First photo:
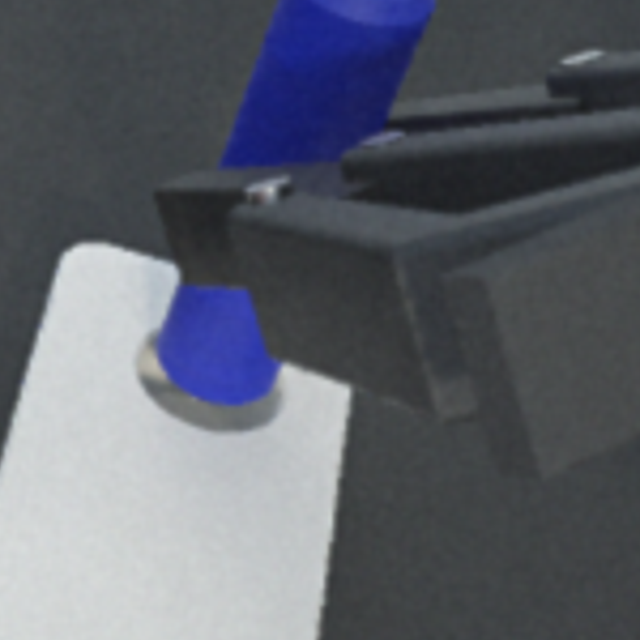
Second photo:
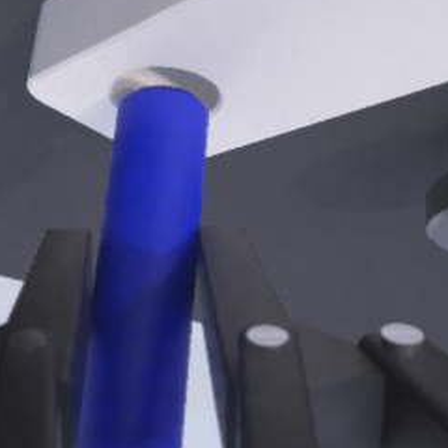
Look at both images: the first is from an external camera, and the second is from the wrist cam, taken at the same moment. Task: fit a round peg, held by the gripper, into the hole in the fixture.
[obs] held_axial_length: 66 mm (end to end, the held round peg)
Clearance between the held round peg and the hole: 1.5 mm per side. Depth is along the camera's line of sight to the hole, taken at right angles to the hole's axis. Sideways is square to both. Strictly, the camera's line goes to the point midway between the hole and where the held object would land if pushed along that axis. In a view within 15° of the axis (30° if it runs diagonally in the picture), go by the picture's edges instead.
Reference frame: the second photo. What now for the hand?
It's lined up and straight, so push it straight in.
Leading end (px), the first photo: [212, 370]
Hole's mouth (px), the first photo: [210, 376]
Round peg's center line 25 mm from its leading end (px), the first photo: [265, 233]
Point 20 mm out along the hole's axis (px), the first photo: [252, 268]
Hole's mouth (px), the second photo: [165, 97]
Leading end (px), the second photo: [164, 103]
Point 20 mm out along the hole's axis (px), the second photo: [154, 199]
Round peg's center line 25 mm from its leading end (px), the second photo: [150, 232]
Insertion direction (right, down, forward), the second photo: [0.12, -0.90, 0.41]
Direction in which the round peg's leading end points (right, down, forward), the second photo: [0.12, -0.90, 0.41]
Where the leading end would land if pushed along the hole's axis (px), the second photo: [164, 98]
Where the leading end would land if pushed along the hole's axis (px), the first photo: [209, 375]
